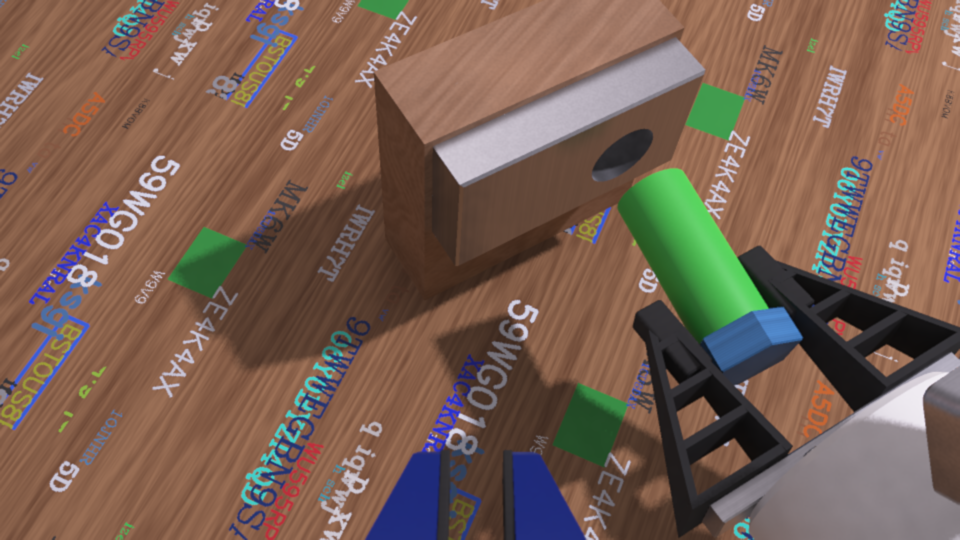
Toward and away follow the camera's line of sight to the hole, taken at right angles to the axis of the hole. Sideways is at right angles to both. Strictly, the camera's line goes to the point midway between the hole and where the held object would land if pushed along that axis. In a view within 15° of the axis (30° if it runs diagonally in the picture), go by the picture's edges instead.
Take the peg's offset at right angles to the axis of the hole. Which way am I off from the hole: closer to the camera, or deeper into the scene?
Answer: Closer to the camera.
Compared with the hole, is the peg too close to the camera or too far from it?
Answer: Too close
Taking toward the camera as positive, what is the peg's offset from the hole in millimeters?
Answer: 5.9 mm
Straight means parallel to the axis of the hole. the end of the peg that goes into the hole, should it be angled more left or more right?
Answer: left
